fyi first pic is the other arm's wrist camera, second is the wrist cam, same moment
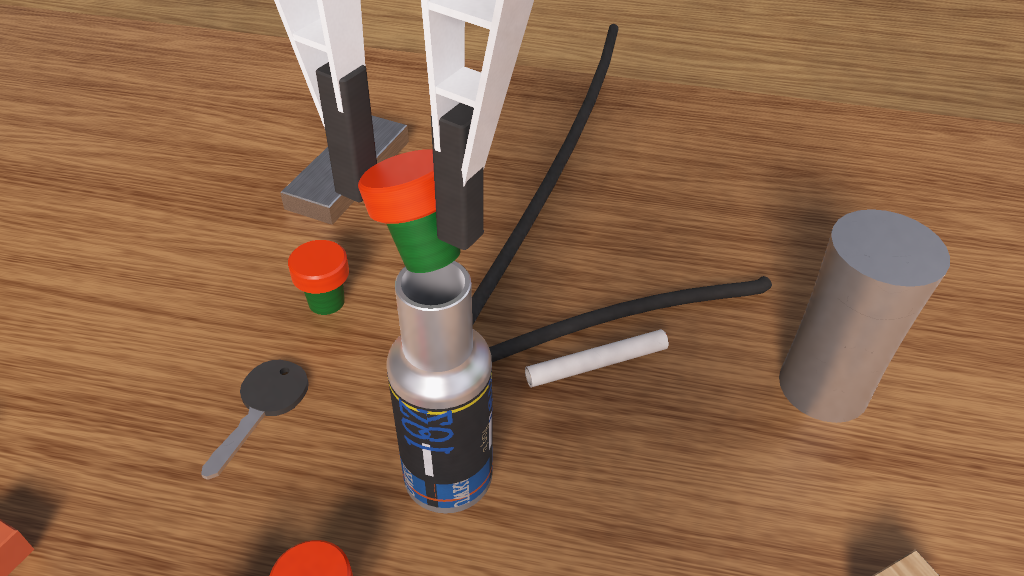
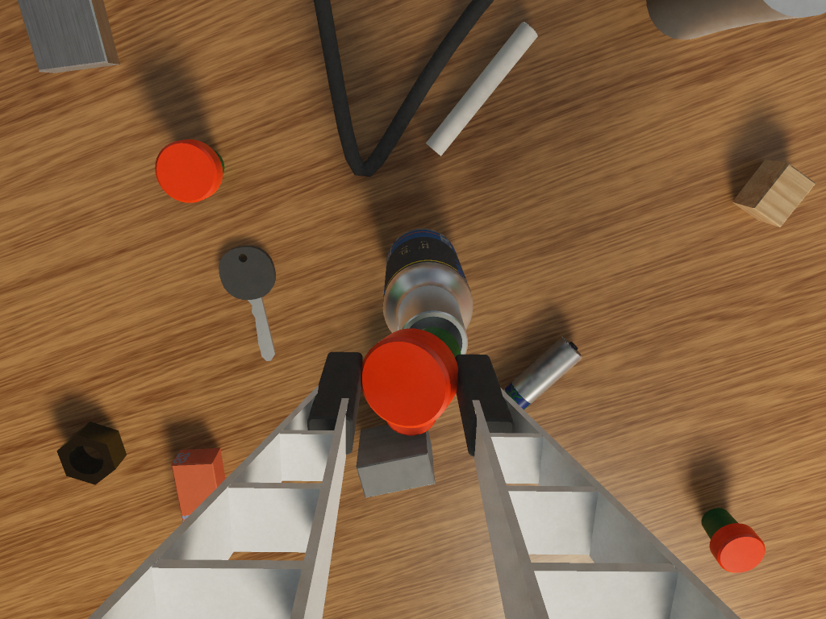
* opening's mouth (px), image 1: (433, 281)
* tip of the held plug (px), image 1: (433, 257)
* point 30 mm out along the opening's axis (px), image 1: (426, 201)
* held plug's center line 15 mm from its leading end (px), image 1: (416, 210)
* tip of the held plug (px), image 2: (434, 352)
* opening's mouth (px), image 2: (433, 344)
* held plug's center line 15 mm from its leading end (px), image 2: (418, 368)
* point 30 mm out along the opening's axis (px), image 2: (438, 386)
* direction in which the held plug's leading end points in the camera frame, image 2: [0.33, -0.23, 0.92]
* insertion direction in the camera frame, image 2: [-0.02, -0.32, 0.95]
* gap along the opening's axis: 9.0 mm
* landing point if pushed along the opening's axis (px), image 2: (433, 341)
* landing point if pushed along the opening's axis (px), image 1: (434, 280)
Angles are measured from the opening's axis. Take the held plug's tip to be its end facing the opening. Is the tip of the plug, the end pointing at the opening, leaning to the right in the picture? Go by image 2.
Yes
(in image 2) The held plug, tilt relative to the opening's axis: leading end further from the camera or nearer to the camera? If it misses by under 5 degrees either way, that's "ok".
further
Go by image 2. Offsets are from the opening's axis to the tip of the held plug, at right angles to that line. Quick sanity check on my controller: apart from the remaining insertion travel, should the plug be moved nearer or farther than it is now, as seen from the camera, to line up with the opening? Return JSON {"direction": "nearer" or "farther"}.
{"direction": "farther"}
